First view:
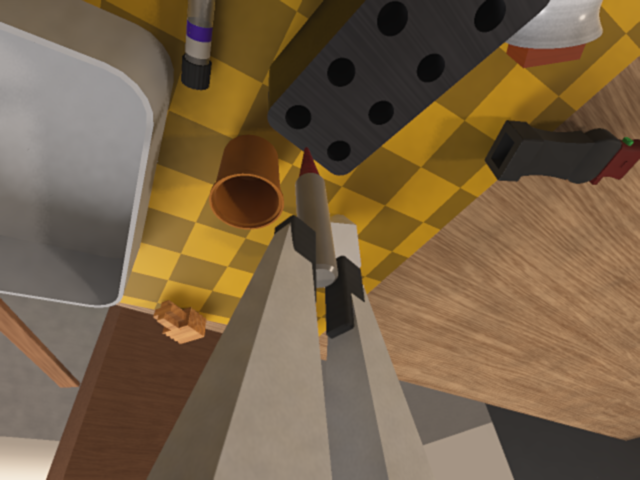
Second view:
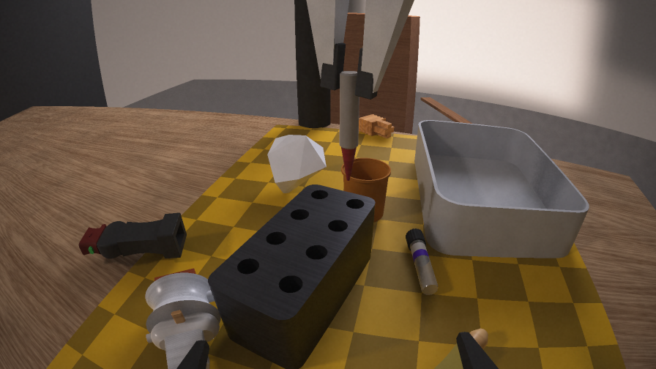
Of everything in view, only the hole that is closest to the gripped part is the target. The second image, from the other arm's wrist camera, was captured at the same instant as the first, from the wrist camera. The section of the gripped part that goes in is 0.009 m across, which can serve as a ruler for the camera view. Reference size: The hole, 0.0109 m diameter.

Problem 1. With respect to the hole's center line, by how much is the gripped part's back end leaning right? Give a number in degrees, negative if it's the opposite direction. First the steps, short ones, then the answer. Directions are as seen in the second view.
Tip at (348, 180)
50 mm back along its center line: (349, 98)
If it were straight, that would be at (349, 98)
The difference has a component of 0.0 px left
At about 1.86 px/mm, that's 0.0 / 1.86 = 0.0 mm
Its back end leans asin(0.0 / 50) = 0° that way
So: 0
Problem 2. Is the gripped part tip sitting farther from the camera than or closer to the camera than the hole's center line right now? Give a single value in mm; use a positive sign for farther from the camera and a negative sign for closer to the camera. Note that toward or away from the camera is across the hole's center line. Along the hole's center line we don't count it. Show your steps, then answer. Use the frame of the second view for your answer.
The second view: tip at (348, 180), hole at (355, 203)
The first view: tip at (306, 149), hole at (298, 117)
Let g be the gap along the axis, d the offset away from the second view's camera, and s the offset to the right in the second view
s ≈ -4.7 mm
In the second view it looks 14.1 mm out along the axis: 0.84 g + 0.55 d + 0.01 s = 14.1
In the first view it looks 12.2 mm out along the axis: 0.47 g + 0.81 d - 0.35 s = 12.2
Solving: g = 13.4 mm, d = 5.3 mm
So: 5.3
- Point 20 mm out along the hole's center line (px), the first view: (300, 144)
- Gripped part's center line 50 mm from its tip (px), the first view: (315, 240)
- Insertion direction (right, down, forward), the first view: [-0.08, -0.73, 0.68]
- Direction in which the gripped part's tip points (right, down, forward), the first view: [-0.08, -0.73, 0.68]
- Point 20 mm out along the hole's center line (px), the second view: (356, 174)
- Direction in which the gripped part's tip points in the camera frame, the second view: [0.01, 0.87, 0.50]
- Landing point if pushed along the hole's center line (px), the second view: (347, 199)
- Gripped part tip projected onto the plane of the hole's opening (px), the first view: (304, 131)
